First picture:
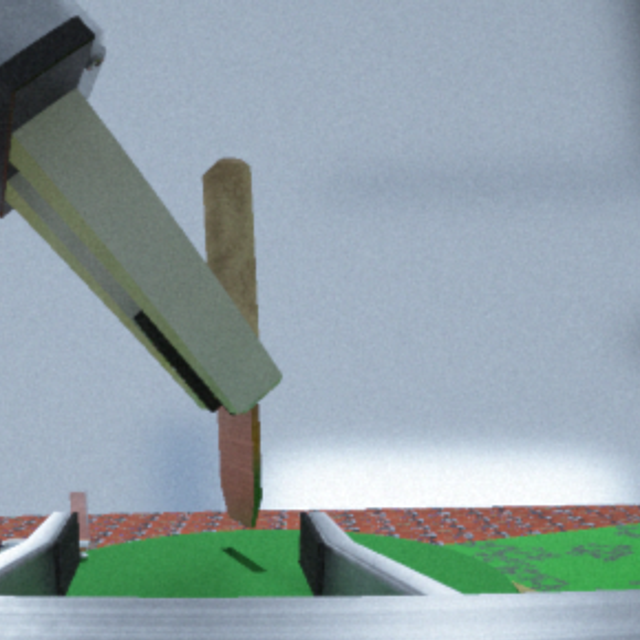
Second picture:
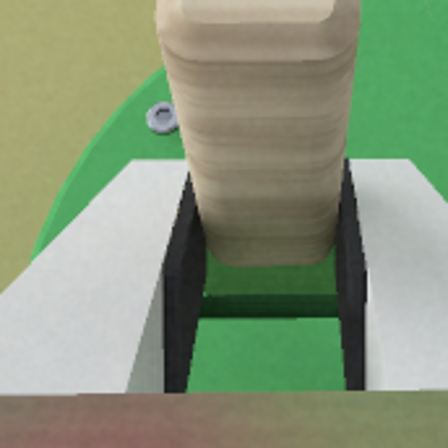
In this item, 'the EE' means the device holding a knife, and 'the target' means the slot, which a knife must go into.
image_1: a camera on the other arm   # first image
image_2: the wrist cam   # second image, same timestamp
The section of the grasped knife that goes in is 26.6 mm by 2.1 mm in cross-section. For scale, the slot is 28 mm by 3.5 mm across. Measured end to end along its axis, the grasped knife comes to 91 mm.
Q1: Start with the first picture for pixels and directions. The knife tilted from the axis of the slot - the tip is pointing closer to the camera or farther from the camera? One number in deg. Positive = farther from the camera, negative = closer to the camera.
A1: 0
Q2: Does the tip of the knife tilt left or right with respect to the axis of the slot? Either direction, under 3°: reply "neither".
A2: neither
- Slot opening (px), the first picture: [242, 559]
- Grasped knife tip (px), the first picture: [241, 522]
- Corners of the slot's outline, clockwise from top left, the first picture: [219, 548], [231, 547], [268, 571], [254, 573]
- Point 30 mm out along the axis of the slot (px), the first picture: [238, 442]
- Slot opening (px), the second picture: [275, 306]
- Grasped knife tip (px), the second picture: [274, 290]
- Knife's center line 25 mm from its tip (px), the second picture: [271, 241]
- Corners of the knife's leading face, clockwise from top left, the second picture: [211, 287], [337, 286], [337, 293], [211, 295]
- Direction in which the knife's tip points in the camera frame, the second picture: [-0.02, 0.50, 0.87]
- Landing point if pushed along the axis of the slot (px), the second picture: [275, 306]
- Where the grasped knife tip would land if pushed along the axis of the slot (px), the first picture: [242, 559]
